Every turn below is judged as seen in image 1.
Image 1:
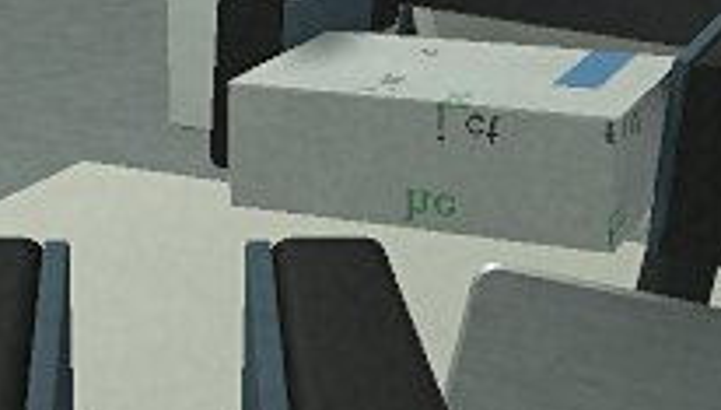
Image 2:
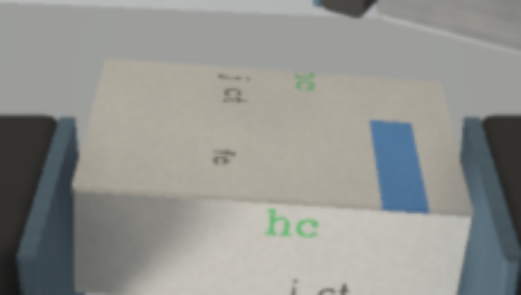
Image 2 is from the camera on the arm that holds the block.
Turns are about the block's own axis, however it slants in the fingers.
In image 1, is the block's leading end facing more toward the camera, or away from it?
Toward

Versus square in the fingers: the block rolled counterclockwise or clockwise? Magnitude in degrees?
Counterclockwise, 4.6°
